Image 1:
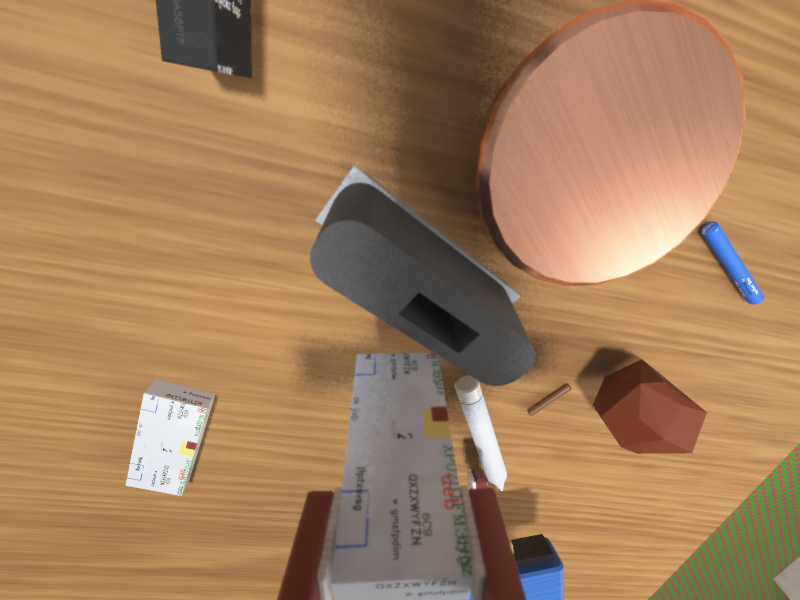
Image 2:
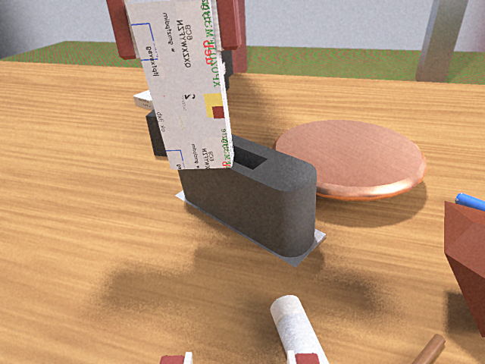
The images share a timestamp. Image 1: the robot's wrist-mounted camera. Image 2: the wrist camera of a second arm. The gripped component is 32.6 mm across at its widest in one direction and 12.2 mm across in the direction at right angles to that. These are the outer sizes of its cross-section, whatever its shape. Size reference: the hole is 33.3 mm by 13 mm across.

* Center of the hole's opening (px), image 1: (440, 324)
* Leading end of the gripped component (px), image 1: (397, 364)
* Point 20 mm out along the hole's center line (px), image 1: (445, 356)
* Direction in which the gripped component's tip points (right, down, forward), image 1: [-0.05, -0.53, 0.85]
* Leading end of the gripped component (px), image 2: (203, 162)
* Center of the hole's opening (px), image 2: (238, 155)
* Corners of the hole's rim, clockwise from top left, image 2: (211, 151), (226, 142), (267, 158), (252, 169)
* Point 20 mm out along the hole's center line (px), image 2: (234, 124)
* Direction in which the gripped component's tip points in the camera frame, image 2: [0.08, 0.78, 0.62]
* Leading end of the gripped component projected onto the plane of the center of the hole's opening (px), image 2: (205, 171)
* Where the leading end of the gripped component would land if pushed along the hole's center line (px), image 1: (397, 354)
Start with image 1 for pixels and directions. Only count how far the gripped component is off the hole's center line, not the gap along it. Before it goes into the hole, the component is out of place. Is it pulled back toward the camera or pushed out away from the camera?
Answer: Pushed out
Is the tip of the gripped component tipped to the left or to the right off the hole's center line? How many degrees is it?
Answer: Left, 0.7 degrees
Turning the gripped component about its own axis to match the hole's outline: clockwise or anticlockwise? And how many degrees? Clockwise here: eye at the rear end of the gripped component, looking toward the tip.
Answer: Clockwise, 38.4 degrees
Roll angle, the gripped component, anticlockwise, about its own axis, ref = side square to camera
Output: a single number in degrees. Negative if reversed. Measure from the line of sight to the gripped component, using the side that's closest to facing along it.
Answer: -0.6
